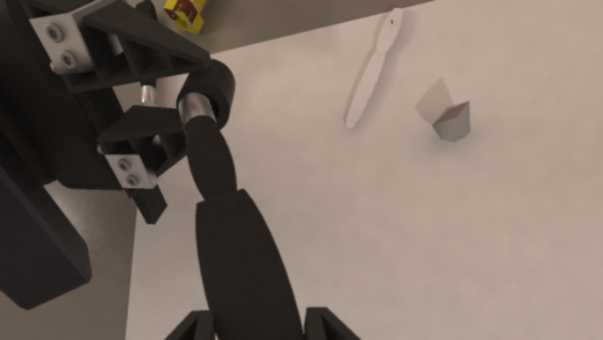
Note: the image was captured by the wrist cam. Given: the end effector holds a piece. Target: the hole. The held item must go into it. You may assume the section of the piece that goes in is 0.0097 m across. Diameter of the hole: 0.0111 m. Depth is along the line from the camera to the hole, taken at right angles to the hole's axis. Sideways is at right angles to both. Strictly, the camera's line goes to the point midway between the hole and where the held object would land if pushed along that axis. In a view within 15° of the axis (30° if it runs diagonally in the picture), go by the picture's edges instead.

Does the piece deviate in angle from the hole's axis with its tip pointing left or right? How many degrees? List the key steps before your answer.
Tip at (194, 106)
50 mm back along its center line: (231, 232)
If it were straight, that would be at (152, 212)
The difference has a component of 82.1 px right
At about 4.69 px/mm, that's 82.1 / 4.69 = 17.5 mm
Its tail end leans asin(17.5 / 50) = 20° that way, so its tip points left
Answer: 20° left

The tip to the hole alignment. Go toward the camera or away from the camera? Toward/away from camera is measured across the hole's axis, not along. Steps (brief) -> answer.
Tip at (194, 106), hole at (202, 109)
Gap along the axis ≈ 12.1 mm
Pushed straight in, it lands at (200, 90)
Its miss has a component of 16.1 px toward the camera
Scale that way ≈ 2.78 px/mm
Offset = 16.1 / 2.78 = 5.8 mm
Answer: away

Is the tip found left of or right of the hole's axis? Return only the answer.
left
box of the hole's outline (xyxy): [186, 93, 218, 124]
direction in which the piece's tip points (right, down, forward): [-0.28, -0.78, 0.56]
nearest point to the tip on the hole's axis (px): (197, 126)
